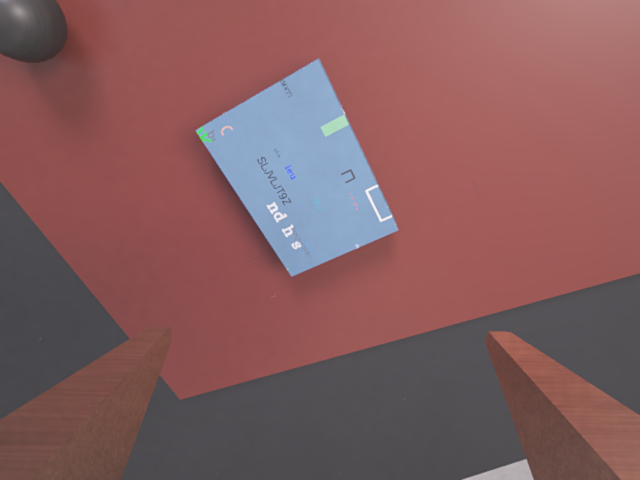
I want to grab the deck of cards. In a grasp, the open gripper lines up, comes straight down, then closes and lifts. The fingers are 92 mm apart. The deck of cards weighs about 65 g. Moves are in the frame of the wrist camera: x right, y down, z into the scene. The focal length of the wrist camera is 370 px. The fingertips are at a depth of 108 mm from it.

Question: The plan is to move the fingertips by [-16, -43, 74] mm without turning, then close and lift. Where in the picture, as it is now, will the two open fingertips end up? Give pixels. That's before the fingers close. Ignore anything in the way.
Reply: [198, 207] and [384, 208]

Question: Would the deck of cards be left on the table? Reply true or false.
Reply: true

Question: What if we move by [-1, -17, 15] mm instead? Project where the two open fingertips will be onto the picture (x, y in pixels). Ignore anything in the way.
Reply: [187, 269] and [464, 272]

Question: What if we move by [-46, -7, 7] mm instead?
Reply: [32, 302] and [325, 306]

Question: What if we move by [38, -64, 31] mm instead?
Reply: [303, 142] and [550, 143]

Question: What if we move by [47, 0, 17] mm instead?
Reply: [329, 319] and [603, 322]

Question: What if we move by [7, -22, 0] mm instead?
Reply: [196, 257] and [511, 260]

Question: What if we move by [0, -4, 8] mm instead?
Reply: [182, 312] and [474, 316]

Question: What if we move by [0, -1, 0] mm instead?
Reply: [171, 328] and [486, 332]

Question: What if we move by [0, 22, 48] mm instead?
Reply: [217, 355] and [434, 359]
